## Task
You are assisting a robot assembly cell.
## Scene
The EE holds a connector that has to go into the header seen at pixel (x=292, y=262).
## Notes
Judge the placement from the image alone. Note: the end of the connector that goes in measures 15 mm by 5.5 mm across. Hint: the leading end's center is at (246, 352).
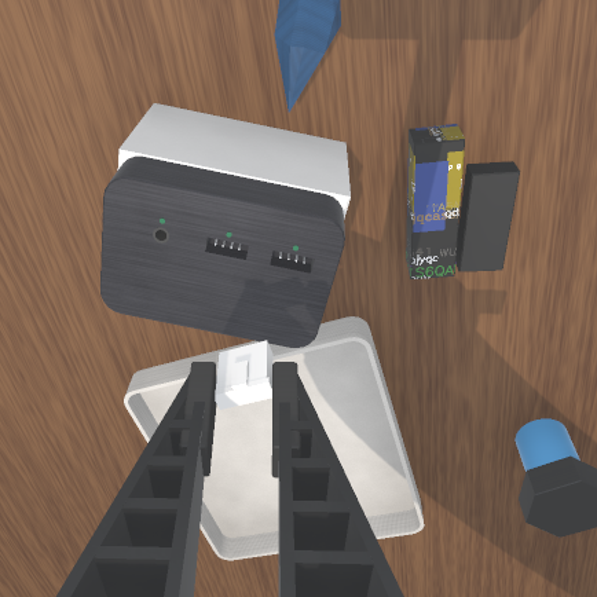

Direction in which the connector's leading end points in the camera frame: [0.05, -0.69, 0.72]
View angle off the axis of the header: 27 degrees
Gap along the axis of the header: 59 mm
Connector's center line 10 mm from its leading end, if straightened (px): (242, 372)
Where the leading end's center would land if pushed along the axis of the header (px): (261, 260)
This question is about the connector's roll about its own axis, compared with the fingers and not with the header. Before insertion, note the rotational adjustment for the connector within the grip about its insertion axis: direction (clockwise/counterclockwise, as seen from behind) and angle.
Clockwise, 19°
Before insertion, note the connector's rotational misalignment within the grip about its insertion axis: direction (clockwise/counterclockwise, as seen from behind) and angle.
Counterclockwise, 19°
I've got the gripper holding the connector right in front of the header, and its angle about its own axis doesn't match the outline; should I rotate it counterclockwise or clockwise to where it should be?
Rotate it 30° clockwise.
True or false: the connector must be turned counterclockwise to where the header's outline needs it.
False
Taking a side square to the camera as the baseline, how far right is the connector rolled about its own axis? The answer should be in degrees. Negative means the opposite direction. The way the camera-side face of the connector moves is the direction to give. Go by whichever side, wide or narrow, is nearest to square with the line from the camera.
-22
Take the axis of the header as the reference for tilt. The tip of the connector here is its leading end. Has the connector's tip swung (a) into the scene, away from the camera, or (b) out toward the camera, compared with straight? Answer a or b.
b
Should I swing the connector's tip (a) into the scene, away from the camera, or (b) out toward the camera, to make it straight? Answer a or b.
a
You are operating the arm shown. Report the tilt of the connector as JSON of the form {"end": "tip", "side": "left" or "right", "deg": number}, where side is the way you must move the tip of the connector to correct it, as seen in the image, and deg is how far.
{"end": "tip", "side": "right", "deg": 4}
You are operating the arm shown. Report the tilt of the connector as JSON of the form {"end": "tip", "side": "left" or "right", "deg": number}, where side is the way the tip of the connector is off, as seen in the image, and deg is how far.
{"end": "tip", "side": "left", "deg": 4}
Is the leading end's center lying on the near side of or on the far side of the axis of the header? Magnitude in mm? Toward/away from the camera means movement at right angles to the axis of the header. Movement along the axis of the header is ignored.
1 mm to the far side
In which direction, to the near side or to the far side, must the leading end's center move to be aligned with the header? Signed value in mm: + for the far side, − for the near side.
-1
